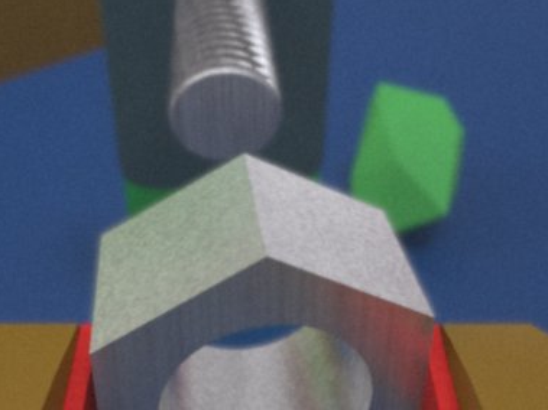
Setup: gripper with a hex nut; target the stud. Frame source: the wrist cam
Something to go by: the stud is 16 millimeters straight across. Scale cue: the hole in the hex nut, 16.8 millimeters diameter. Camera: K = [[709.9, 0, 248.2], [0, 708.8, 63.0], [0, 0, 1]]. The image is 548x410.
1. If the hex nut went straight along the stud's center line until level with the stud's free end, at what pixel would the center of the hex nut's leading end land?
(233,97)

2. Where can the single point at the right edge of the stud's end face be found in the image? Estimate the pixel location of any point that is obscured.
(278,114)

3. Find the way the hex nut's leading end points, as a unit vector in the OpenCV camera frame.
[-0.12, -0.42, 0.90]

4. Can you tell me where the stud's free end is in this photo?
(225,118)

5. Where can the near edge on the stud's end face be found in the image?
(223,72)

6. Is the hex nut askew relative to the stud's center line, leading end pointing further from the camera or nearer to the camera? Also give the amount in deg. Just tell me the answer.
6° further

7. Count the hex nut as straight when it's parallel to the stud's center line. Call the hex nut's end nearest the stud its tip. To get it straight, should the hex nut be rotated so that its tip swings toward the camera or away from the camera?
Toward the camera

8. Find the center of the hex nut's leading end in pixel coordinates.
(245,283)

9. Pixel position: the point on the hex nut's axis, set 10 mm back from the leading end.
(260,368)

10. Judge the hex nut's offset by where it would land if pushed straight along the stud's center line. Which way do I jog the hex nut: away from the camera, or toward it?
away

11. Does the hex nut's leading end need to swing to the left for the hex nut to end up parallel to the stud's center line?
No
